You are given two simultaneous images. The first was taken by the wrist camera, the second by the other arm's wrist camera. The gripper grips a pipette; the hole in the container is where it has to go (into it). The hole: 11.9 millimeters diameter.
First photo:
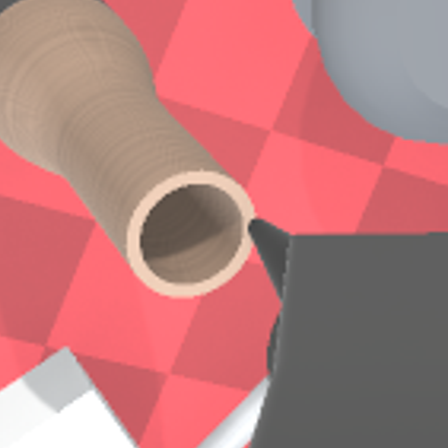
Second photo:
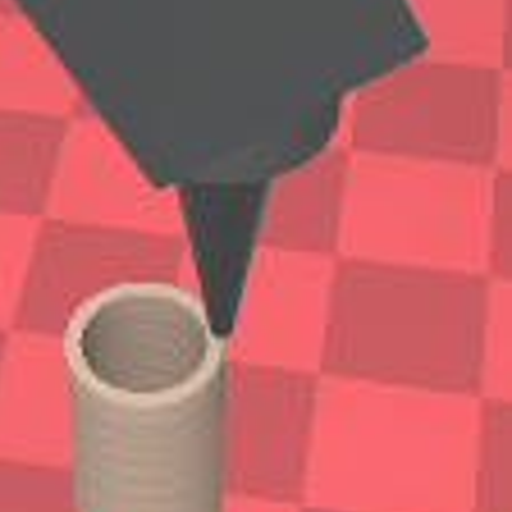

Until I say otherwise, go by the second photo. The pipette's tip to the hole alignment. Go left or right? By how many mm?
left, 7 mm
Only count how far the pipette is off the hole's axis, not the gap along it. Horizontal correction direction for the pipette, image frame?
left
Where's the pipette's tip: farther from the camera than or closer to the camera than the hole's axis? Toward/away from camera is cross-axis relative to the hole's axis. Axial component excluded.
farther
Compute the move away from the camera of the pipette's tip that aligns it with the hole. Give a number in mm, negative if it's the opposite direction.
-2
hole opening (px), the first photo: (192, 234)
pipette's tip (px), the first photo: (257, 227)
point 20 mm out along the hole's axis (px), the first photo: (255, 309)
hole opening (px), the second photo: (143, 342)
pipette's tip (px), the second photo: (221, 328)
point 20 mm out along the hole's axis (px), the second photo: (139, 194)
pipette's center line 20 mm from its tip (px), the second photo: (222, 180)
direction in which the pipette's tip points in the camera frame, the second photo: [0.07, 0.79, 0.61]
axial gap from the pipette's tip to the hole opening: 0 mm
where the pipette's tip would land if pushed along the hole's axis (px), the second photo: (221, 329)
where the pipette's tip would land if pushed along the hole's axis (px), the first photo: (256, 226)
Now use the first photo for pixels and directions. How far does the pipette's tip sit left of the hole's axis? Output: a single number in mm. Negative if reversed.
-7
